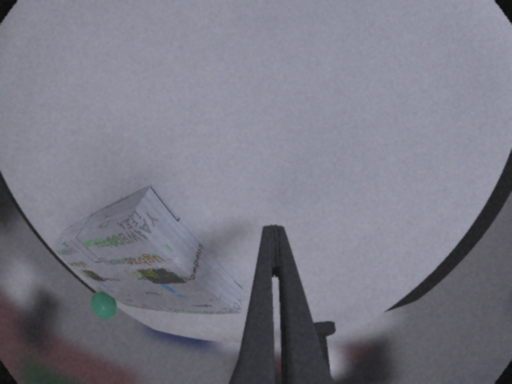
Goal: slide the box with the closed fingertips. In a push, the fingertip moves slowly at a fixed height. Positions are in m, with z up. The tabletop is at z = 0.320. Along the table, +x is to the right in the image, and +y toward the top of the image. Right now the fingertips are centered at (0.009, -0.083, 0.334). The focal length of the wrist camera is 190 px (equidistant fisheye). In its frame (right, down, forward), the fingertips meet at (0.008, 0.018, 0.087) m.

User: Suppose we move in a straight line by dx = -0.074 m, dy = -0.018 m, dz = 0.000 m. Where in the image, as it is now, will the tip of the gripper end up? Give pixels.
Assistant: (147, 245)

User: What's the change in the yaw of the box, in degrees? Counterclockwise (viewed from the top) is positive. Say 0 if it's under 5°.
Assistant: 7
